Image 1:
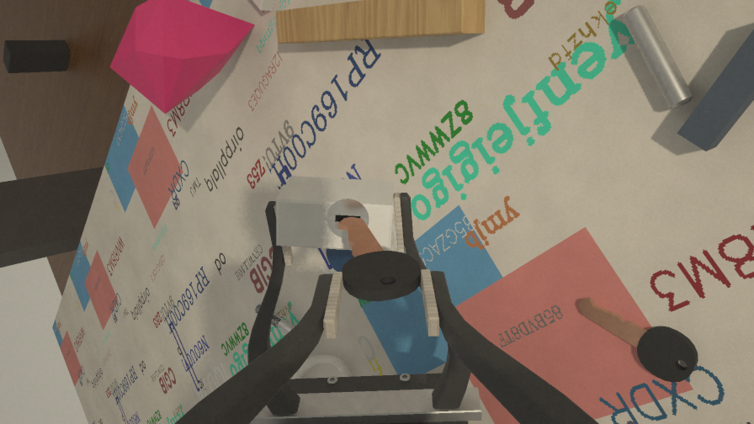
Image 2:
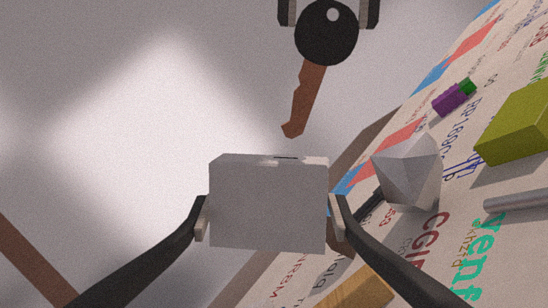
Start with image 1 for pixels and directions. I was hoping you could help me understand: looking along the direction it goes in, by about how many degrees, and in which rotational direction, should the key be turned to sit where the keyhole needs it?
7° clockwise
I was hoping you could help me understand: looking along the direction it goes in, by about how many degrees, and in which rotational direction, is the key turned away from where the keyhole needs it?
7° counterclockwise
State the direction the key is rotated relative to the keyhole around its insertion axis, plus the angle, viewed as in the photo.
counterclockwise, 7°
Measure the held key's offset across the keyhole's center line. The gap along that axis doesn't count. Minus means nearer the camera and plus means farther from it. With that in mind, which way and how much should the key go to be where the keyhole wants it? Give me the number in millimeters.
+2.1 mm
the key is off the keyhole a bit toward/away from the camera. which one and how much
toward, 2.1 mm
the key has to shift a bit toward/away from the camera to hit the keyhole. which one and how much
away, 2.1 mm
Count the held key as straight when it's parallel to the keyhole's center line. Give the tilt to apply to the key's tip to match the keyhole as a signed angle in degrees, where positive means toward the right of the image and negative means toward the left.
+19°
